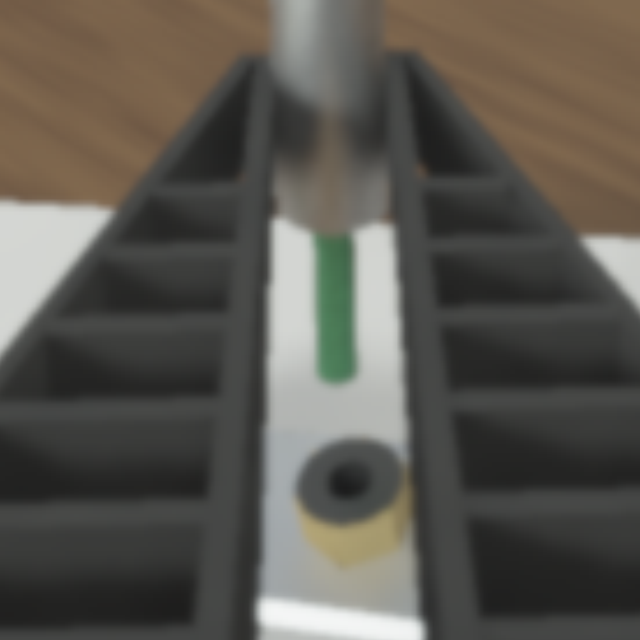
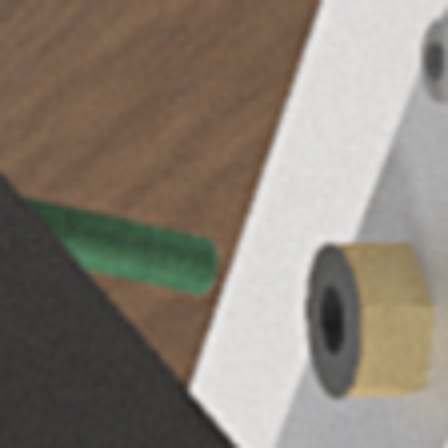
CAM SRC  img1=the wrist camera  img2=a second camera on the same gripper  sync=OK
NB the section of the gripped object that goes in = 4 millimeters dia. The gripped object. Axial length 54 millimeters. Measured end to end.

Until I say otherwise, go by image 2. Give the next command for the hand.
Tilt the gripped object's tail end 11 degrees toward the bottom of the picture, pivoting on its tip. Shift the gripped object 3.3 mm toward the bottom of the picture and 4.9 mm to the near side. Then guide it straight in.
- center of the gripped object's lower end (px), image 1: (337,376)
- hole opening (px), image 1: (349,480)
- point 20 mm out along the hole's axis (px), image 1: (309,308)
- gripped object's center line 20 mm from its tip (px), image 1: (332,184)
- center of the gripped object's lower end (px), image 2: (212,268)
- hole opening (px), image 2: (332,319)
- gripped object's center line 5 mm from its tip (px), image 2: (143,252)
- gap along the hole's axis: 6.6 mm
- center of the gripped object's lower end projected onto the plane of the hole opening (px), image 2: (304,269)
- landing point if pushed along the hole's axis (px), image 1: (349,430)
